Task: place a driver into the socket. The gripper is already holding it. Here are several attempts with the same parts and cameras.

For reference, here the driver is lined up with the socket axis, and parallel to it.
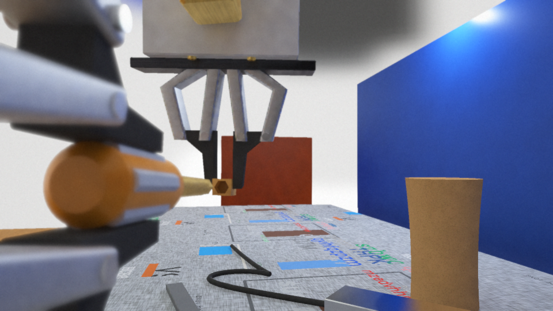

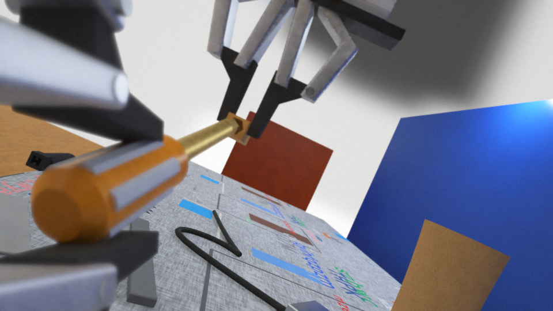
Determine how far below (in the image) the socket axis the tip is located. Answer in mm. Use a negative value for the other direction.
1.6
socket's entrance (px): (235, 125)

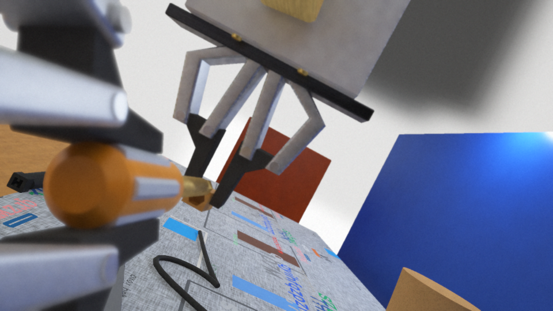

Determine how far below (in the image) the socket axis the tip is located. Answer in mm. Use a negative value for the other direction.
-4.7
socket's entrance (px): (196, 196)
